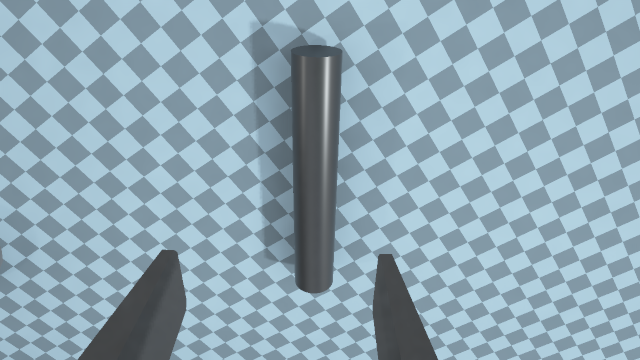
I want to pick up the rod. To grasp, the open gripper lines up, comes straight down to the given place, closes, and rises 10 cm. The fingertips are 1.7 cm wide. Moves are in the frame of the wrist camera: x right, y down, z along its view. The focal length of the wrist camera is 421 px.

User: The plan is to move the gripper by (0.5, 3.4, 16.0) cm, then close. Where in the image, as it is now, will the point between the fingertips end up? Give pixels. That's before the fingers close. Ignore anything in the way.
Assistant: (314, 272)

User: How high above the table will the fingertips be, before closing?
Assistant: 1.0 cm

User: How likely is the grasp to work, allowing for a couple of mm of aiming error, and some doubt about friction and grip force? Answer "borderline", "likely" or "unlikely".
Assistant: likely
